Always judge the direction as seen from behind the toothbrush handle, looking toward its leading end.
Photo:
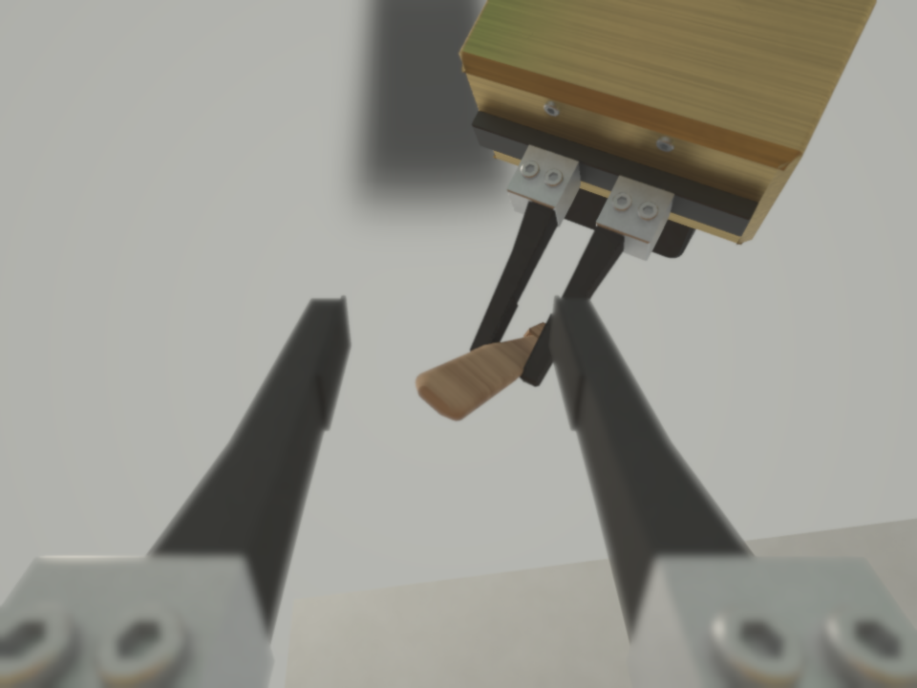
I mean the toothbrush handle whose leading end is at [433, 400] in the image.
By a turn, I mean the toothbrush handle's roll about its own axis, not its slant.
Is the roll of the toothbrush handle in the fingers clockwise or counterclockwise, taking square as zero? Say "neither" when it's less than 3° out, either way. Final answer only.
counterclockwise

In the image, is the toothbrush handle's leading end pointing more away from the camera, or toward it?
toward

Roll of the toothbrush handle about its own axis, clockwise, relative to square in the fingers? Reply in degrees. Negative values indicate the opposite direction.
-16
